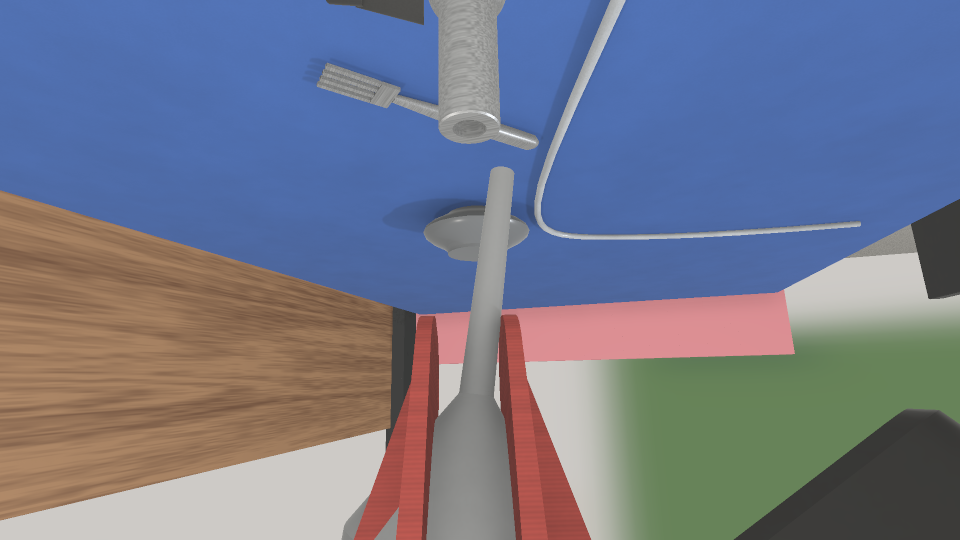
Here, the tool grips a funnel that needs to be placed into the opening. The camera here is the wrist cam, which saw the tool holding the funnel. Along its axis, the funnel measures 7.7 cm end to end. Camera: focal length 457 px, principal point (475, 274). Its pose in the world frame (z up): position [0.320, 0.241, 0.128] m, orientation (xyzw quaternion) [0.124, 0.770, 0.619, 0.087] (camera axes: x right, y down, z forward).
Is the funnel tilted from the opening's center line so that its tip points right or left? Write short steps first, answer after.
Tip at (502, 173)
50 mm back along its center line: (472, 423)
If it were straight, that would be at (511, 424)
The difference has a component of 38.1 px left
At about 5.57 px/mm, that's 38.1 / 5.57 = 6.8 mm
Its rear end leans asin(6.8 / 50) = 8° that way, so its tip points right
Answer: right
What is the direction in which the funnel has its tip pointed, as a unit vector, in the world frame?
[-0.11, 0.13, -0.99]
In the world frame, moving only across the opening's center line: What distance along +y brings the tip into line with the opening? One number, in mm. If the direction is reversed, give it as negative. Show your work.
Move right ≈ -7.1 mm, along [-0.96, 0.27, 0.00]
Move to the far side ≈ 13.6 mm, along [0.27, 0.96, 0.00]
y: -7.1 × 0.27 + 13.6 × 0.96 = 11.1 mm
Answer: 11.1
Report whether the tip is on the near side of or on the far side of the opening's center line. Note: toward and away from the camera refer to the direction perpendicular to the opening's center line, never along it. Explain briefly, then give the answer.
Tip at (502, 173), opening at (469, 129)
Gap along the axis ≈ 18.2 mm
Pushed straight in, it lands at (499, 94)
Its miss has a component of 33.0 px to the near side
Scale that way ≈ 2.43 px/mm
Offset = 33.0 / 2.43 = 13.6 mm
Answer: near side
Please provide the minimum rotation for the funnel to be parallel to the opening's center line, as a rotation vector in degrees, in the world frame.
[-7, -6, 0]
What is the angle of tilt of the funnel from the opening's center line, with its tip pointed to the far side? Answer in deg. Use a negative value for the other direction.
6
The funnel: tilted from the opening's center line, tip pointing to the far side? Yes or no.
yes
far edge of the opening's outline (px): (470, 137)
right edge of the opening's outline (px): (486, 128)
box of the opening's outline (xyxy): [452, 119, 486, 137]
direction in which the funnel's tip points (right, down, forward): [0.12, -0.94, 0.31]
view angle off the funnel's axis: 59°
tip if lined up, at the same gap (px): (470, 198)
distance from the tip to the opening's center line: 15.4 mm
